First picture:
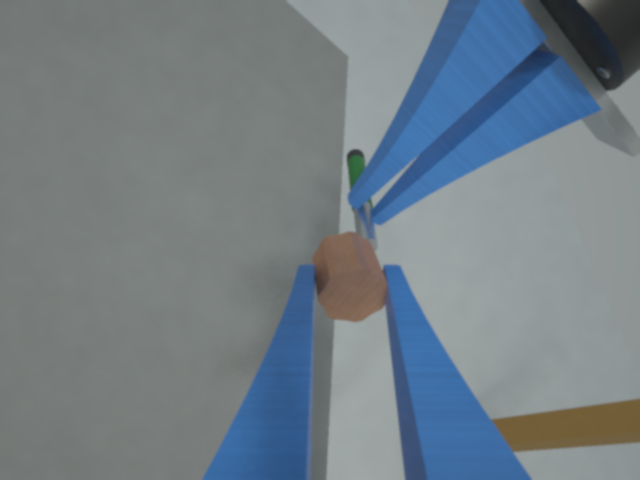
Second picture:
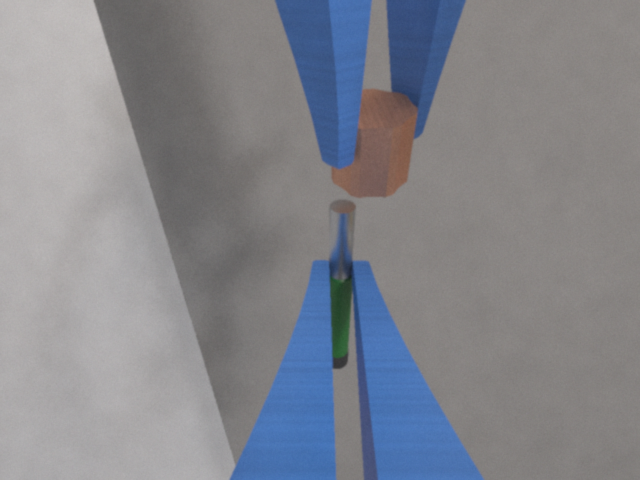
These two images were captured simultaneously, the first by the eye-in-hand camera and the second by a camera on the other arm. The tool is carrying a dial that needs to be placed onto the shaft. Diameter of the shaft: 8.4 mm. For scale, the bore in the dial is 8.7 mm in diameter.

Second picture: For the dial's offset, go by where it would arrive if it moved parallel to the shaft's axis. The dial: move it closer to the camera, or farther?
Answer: Closer
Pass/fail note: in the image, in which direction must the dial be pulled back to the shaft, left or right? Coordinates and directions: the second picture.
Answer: Left
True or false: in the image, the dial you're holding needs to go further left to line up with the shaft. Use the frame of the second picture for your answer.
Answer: True
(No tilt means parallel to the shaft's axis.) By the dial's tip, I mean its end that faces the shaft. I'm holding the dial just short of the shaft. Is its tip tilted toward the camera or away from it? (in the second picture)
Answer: Away from the camera.
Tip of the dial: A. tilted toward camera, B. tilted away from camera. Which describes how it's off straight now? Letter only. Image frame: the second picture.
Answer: B
